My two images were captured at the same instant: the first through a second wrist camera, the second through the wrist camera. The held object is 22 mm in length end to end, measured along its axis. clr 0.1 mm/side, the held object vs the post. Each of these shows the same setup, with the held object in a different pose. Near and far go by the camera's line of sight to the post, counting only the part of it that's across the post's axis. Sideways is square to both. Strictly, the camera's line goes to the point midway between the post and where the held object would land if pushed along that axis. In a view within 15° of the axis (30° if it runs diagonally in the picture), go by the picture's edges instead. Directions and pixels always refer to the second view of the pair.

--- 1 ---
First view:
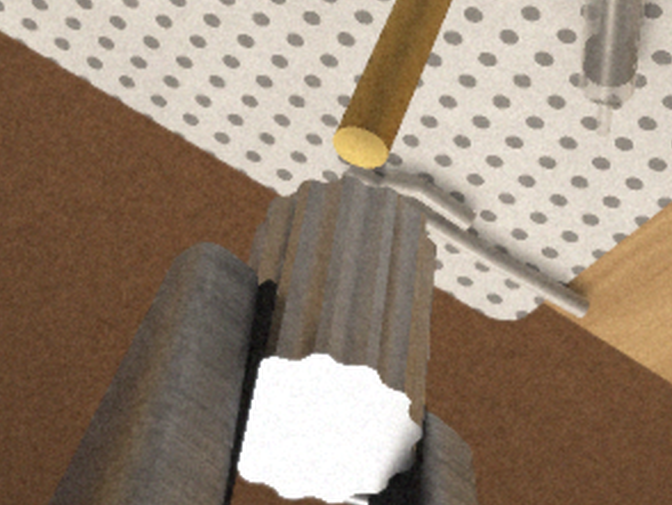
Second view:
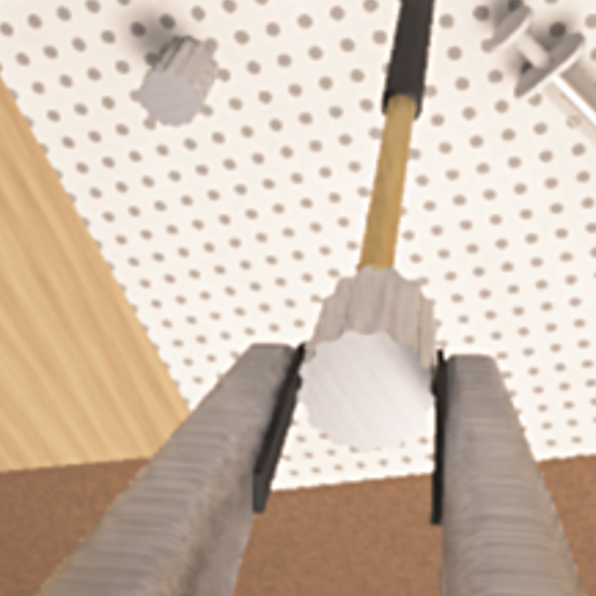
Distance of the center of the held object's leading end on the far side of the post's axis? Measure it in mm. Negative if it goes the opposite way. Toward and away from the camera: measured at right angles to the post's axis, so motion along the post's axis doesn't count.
-2.0
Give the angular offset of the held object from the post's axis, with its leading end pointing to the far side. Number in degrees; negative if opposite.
17
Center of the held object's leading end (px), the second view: (378, 321)
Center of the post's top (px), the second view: (374, 278)

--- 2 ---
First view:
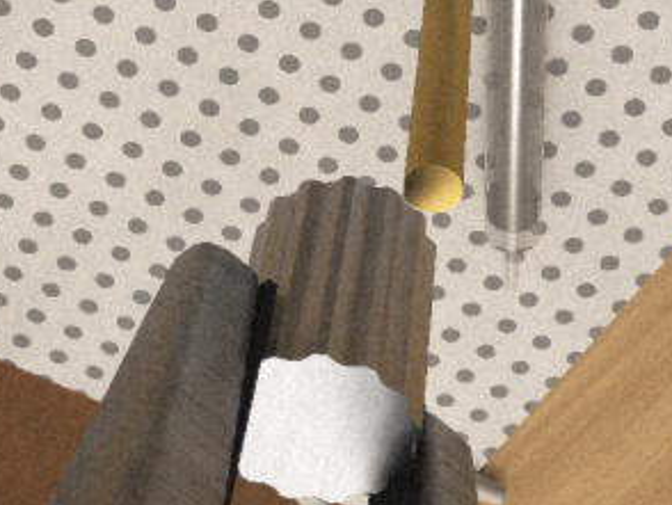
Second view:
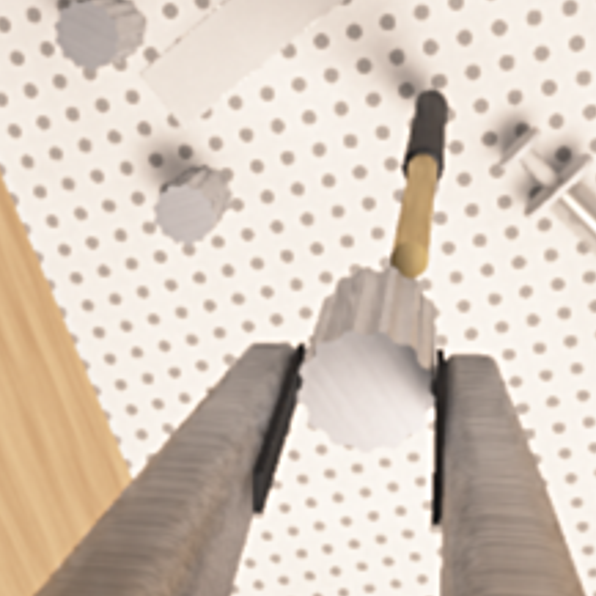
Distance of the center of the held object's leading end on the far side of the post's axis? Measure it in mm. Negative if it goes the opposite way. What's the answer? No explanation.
7.6
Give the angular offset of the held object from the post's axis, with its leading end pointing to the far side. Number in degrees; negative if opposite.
-1
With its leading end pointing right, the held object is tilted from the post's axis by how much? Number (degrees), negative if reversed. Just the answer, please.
-1
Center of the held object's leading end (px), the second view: (378, 321)
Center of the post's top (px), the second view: (409, 260)

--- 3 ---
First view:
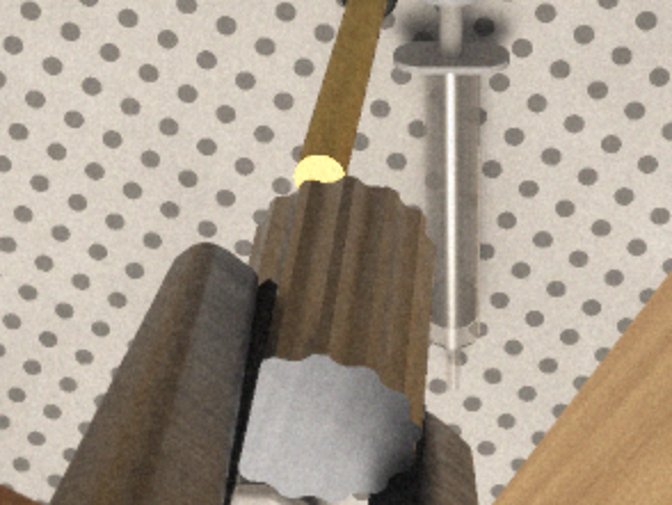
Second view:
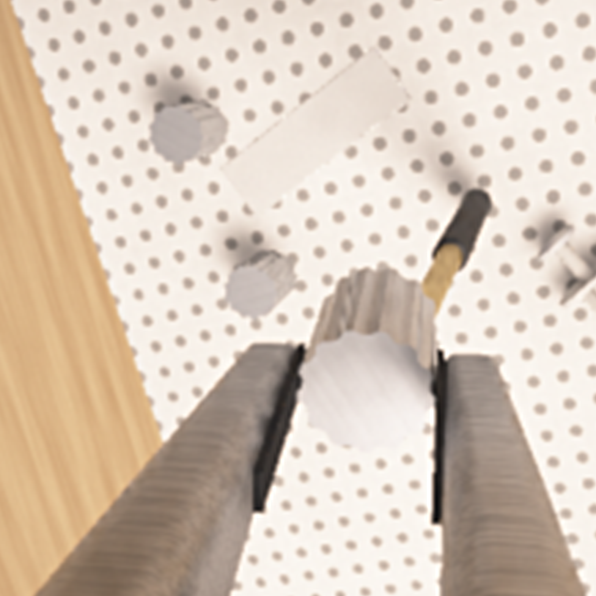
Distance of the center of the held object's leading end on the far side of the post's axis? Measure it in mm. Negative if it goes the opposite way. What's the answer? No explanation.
-8.1
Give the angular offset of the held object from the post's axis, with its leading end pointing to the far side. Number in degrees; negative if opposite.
-3
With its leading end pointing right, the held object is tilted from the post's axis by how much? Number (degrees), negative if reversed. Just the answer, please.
-9
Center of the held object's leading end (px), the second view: (378, 321)
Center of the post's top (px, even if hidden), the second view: (412, 330)

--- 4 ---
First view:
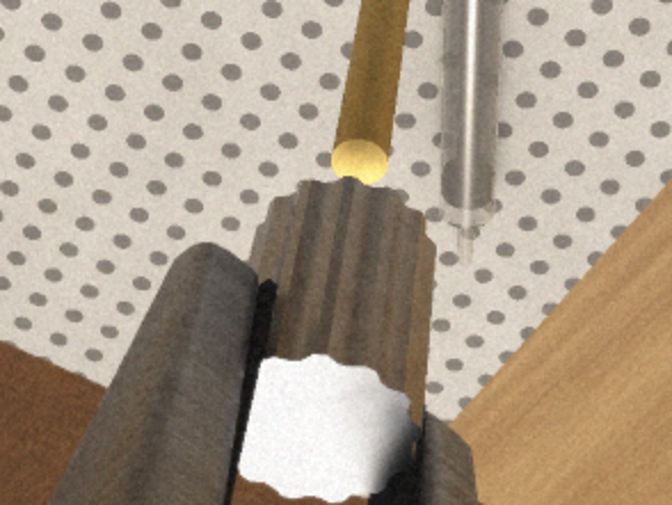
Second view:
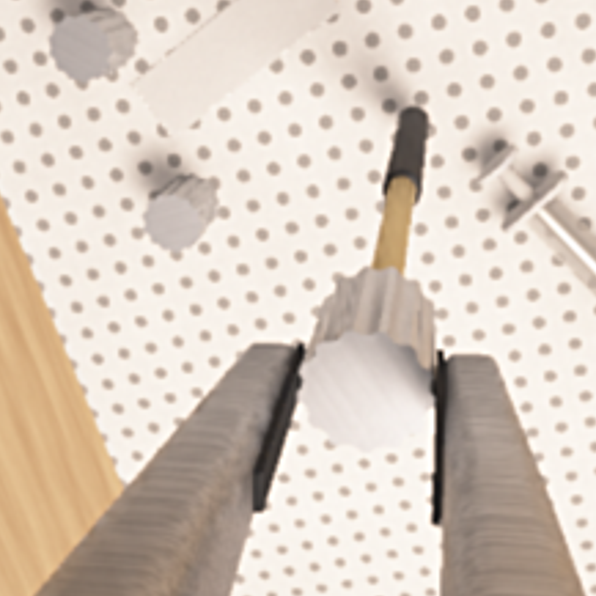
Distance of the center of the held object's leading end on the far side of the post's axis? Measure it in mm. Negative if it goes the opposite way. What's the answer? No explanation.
0.0
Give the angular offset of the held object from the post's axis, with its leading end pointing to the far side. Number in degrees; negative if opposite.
0
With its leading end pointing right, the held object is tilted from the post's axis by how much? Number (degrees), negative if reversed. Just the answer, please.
0
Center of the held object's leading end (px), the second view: (378, 321)
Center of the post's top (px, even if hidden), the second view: (384, 287)

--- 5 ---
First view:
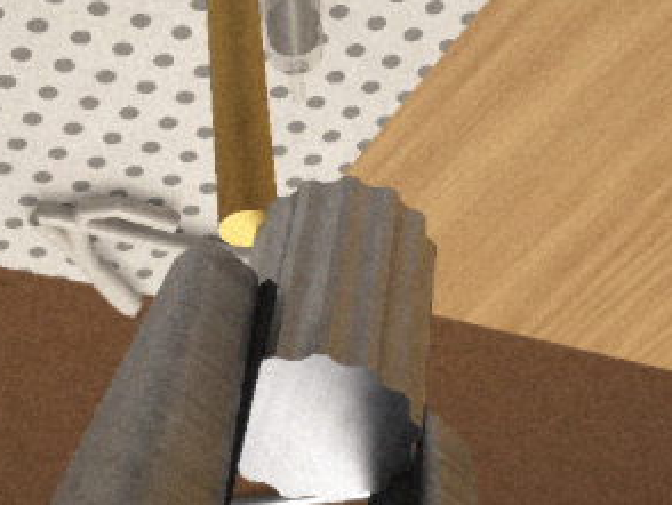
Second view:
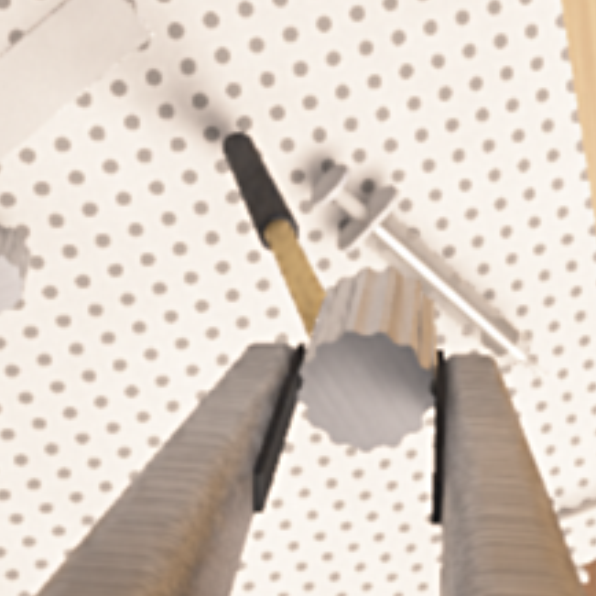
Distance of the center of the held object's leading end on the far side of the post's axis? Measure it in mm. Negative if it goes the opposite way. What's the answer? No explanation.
-4.3
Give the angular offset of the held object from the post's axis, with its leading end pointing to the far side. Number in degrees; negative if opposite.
9
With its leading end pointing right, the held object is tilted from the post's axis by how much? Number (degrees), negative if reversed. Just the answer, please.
16
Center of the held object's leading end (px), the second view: (378, 321)
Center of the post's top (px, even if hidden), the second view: (337, 356)
